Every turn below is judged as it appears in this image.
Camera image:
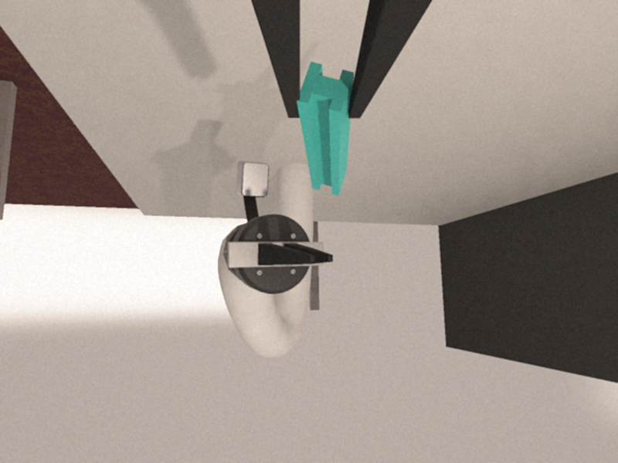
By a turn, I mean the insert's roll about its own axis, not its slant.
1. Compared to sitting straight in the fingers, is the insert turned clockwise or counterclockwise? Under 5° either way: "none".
clockwise
